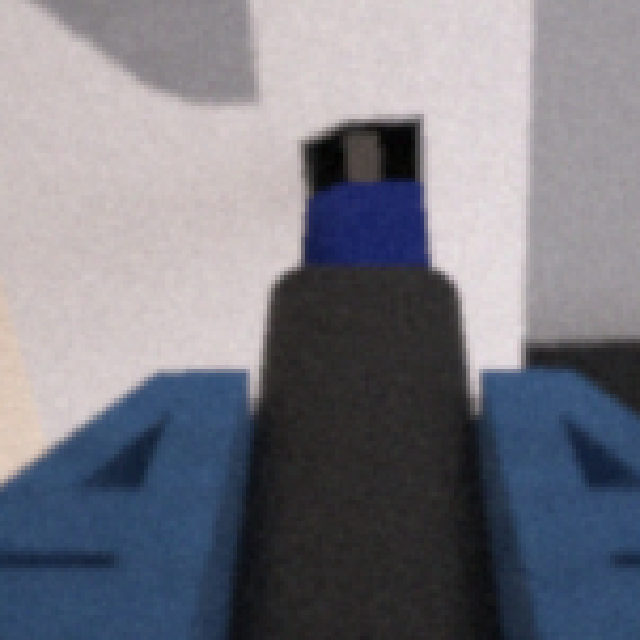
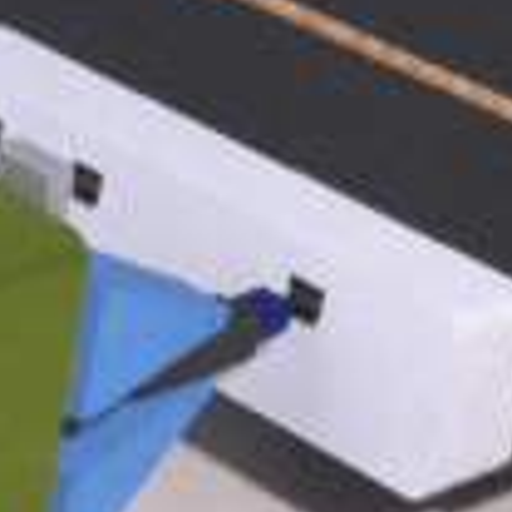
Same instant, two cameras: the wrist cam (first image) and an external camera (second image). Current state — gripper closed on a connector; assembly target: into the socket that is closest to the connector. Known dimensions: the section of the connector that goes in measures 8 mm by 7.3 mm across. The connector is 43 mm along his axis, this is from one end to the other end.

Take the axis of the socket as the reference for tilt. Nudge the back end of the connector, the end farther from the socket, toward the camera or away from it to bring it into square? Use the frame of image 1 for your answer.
Toward the camera
